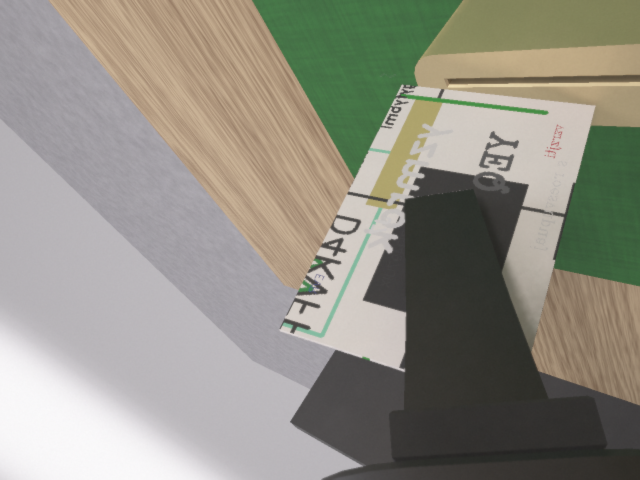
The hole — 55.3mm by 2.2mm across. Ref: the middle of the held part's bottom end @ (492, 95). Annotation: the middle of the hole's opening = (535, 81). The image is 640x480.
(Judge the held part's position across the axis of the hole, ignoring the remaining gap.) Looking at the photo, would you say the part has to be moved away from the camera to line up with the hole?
No

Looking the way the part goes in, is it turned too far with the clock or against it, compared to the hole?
With it

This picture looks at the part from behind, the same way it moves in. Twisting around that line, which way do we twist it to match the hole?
Counterclockwise.

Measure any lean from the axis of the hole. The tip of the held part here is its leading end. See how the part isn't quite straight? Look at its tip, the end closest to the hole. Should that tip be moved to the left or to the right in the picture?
Right

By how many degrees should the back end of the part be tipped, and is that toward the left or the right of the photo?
8°, toward the left.

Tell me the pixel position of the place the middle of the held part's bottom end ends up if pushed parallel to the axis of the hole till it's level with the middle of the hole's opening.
(498, 85)

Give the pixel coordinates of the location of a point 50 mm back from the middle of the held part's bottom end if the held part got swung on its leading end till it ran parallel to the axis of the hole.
(408, 226)
